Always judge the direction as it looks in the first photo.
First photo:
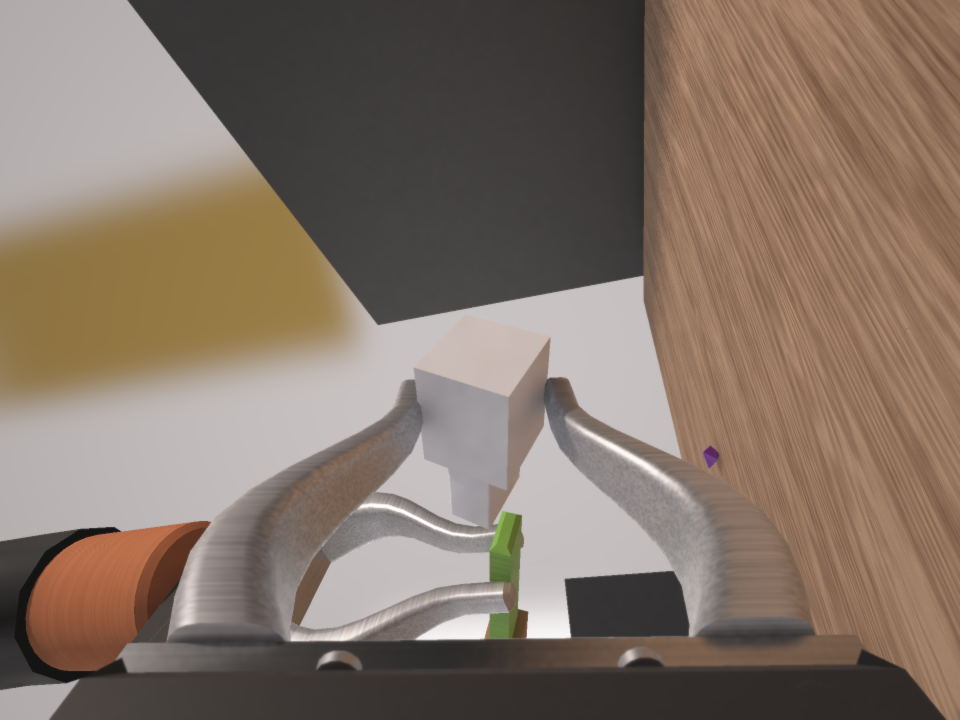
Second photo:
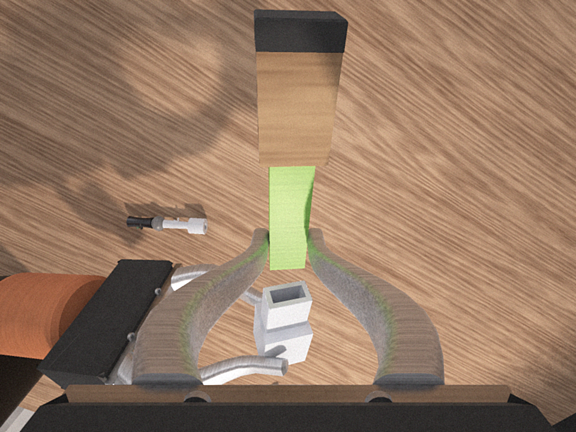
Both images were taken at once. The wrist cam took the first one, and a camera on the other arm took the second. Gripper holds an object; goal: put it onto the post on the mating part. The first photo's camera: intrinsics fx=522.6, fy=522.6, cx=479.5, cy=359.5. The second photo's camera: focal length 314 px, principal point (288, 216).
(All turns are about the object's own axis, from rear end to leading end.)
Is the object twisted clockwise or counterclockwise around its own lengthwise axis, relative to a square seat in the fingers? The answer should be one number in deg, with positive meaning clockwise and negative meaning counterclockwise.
27
